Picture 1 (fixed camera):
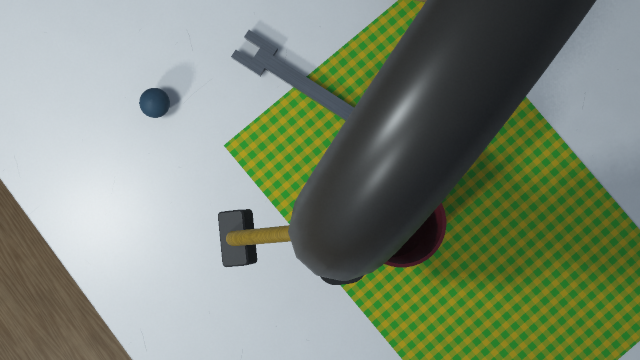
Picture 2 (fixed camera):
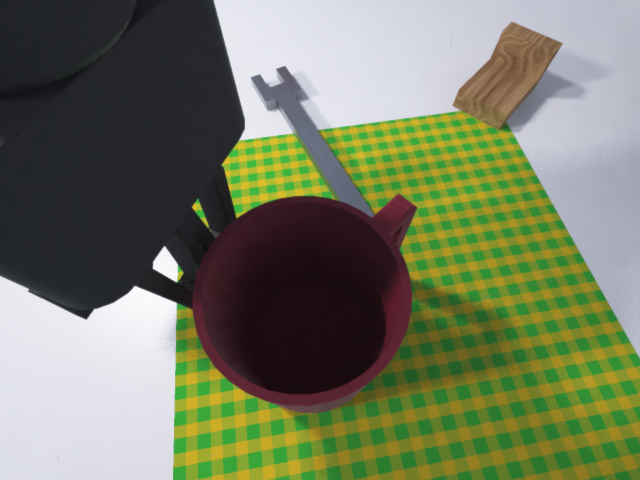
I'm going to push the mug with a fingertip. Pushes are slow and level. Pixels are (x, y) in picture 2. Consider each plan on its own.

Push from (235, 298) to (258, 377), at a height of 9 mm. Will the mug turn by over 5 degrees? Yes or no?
Yes

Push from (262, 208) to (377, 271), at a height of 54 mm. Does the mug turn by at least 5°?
Yes.

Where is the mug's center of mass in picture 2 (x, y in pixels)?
(316, 316)
